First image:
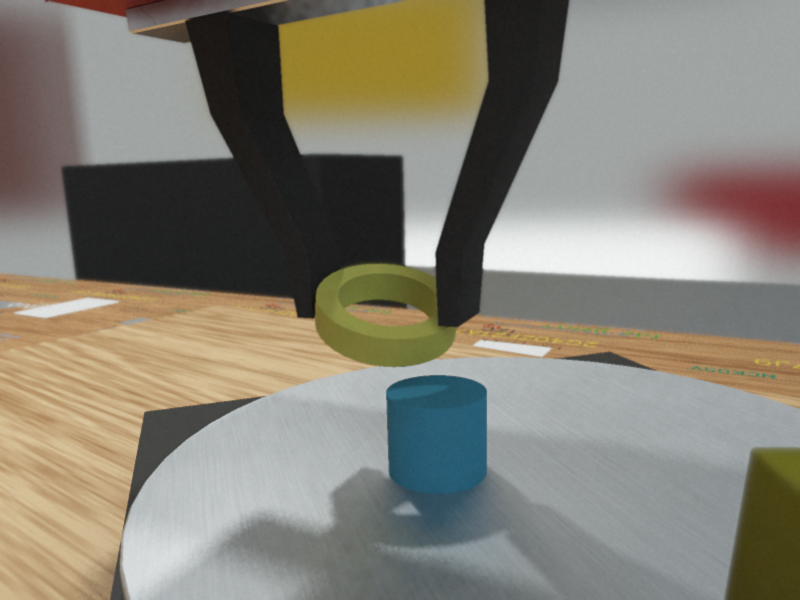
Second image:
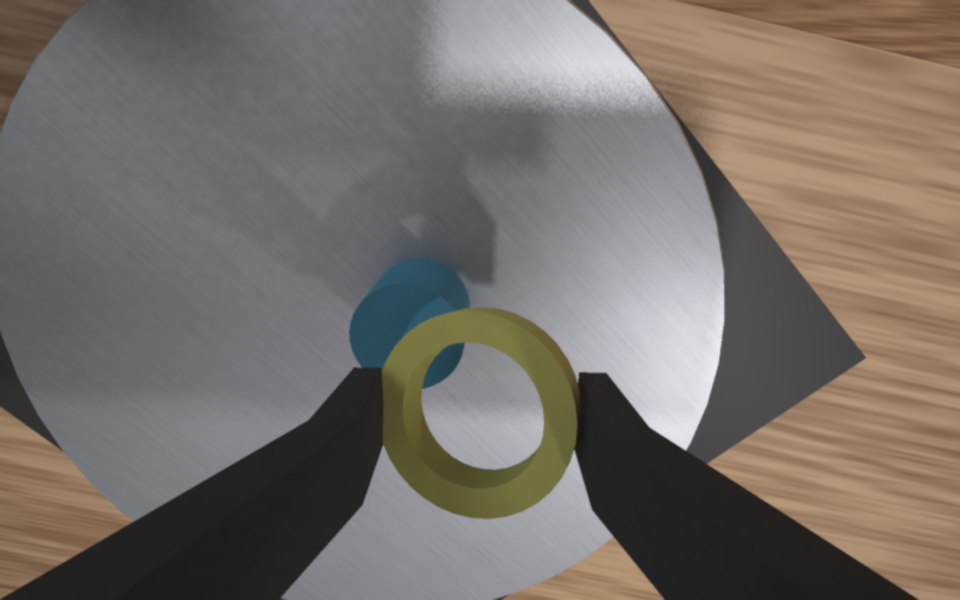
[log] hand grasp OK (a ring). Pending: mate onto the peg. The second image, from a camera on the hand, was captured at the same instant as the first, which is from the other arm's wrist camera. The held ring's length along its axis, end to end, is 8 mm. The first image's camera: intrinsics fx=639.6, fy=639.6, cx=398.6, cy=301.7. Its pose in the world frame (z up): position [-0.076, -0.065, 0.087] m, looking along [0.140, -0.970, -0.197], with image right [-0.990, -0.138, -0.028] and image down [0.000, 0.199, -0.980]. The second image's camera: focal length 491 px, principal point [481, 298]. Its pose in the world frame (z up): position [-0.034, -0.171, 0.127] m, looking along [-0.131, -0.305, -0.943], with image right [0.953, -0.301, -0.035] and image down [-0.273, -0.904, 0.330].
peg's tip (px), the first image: [436, 390]
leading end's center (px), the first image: [385, 325]
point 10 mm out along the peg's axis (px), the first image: [435, 348]
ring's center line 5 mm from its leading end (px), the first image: [387, 307]
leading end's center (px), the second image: [483, 402]
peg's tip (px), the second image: [406, 339]
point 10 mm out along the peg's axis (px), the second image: [396, 361]
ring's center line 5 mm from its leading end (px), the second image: [475, 411]
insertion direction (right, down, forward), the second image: [0.03, -0.33, 0.94]
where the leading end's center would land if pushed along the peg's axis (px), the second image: [485, 369]
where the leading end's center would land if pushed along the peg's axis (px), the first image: [387, 374]

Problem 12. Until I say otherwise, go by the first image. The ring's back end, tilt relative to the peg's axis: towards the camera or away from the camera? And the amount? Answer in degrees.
towards, 19.8°

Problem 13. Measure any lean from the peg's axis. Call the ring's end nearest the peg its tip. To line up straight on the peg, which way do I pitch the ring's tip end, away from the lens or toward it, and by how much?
Toward the lens, 19.8°

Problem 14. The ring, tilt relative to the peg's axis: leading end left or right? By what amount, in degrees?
left, 7.5°

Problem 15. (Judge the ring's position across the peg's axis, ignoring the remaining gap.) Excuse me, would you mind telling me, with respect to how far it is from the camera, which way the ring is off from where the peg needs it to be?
Too far from the camera
